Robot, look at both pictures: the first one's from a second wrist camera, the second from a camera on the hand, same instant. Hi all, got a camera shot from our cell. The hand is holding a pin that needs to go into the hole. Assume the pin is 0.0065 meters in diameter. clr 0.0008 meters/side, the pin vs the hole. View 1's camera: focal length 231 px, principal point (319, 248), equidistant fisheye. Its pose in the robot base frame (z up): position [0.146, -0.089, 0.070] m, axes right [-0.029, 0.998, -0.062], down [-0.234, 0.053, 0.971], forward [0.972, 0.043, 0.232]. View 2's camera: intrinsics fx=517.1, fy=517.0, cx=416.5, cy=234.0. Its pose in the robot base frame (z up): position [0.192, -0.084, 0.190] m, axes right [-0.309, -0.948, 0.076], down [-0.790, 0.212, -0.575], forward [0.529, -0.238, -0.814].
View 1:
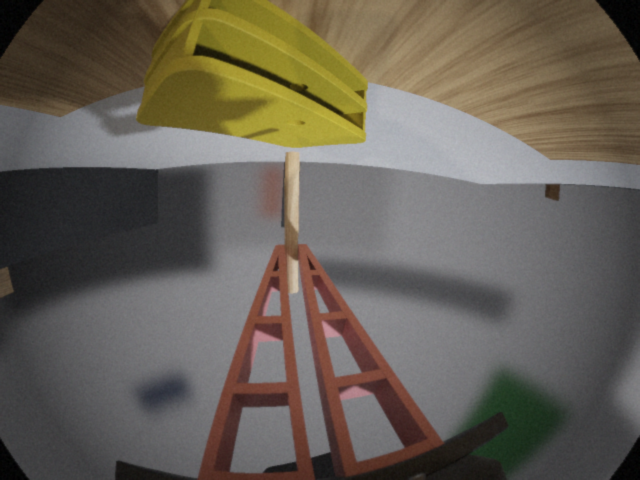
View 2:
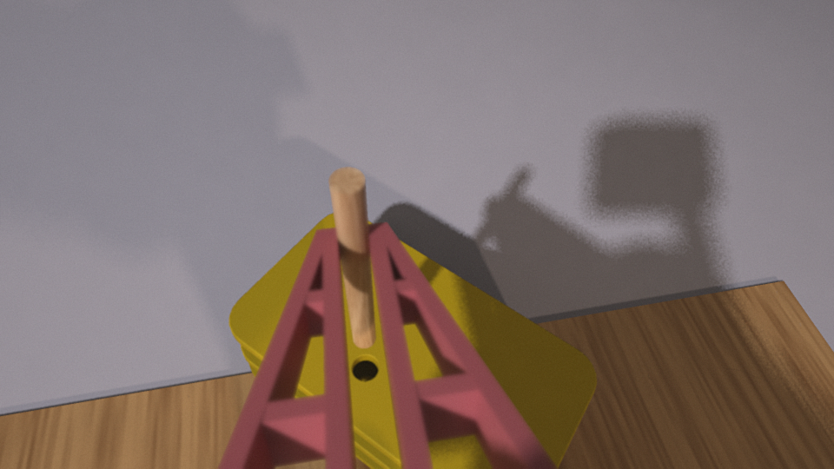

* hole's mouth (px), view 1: (295, 122)
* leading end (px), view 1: (292, 152)
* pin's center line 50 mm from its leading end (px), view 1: (291, 258)
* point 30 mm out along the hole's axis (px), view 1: (291, 188)
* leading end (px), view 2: (364, 337)
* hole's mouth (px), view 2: (365, 367)
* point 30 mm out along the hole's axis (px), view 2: (364, 324)
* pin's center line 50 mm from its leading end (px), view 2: (353, 235)
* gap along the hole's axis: 0.013 m
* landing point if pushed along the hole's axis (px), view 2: (364, 355)
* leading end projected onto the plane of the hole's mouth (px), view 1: (294, 125)

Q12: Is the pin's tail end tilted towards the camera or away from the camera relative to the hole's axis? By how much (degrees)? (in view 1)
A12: away, 1°

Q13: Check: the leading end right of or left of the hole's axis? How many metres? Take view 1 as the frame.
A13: 0.000 m

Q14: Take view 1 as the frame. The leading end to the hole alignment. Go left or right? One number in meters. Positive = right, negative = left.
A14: 0.000

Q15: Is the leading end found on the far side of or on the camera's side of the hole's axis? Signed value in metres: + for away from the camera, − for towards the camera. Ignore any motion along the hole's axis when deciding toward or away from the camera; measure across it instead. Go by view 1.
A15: 0.004

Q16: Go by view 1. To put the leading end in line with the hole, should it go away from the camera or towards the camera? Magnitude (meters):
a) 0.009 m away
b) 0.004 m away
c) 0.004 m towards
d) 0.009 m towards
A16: c

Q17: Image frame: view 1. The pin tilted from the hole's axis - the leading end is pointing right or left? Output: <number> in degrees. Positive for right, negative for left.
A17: -2

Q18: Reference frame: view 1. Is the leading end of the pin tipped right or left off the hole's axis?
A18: left

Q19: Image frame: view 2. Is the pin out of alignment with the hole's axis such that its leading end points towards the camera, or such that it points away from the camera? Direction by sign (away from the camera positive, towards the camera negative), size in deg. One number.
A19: -1
